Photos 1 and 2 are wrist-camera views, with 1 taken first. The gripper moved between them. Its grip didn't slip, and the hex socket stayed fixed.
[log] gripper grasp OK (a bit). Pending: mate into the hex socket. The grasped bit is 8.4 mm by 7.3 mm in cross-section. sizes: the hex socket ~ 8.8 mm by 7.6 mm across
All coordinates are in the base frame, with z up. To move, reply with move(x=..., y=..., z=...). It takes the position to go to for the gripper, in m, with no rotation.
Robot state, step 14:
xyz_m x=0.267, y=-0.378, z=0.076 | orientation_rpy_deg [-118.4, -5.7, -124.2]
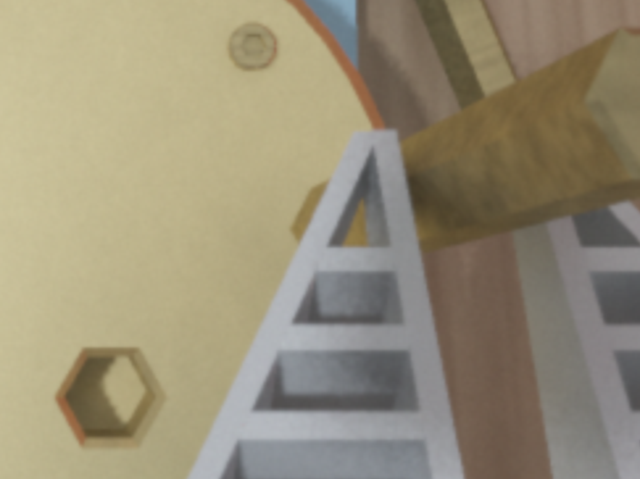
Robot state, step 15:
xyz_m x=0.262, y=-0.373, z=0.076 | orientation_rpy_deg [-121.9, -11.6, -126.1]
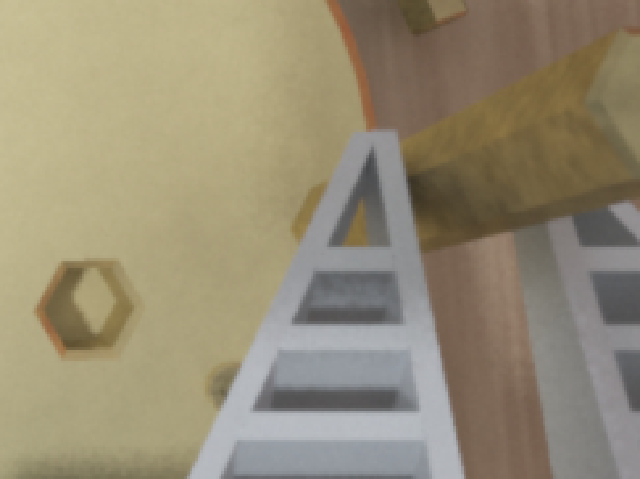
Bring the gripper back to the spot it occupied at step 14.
move(x=0.267, y=-0.378, z=0.076)
